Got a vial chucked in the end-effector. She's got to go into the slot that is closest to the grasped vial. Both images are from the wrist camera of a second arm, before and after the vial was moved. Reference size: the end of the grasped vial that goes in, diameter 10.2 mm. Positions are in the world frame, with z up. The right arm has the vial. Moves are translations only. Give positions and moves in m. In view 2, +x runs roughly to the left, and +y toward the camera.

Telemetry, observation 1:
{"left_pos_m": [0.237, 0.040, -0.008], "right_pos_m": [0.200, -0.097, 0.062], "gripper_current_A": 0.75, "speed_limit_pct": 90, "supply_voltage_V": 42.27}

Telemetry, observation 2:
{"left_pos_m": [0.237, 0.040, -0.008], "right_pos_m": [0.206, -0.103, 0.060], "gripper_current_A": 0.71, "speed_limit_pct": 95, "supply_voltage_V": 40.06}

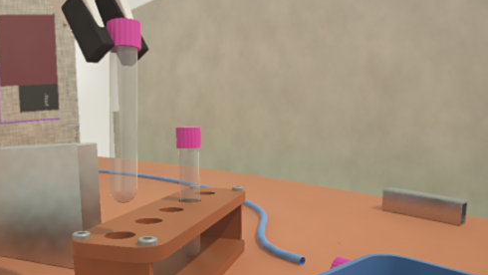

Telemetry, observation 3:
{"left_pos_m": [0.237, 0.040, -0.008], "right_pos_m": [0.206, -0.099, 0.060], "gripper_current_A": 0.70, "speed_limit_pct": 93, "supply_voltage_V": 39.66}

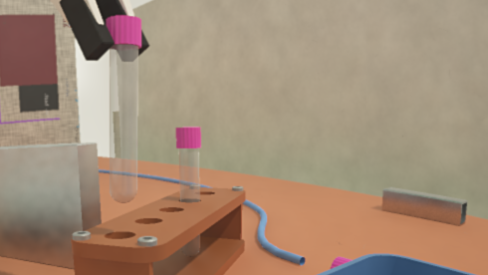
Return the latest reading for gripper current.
0.70 A

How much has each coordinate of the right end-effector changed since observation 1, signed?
[0.006, -0.002, -0.002]

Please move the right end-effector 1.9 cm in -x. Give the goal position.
[0.187, -0.099, 0.060]
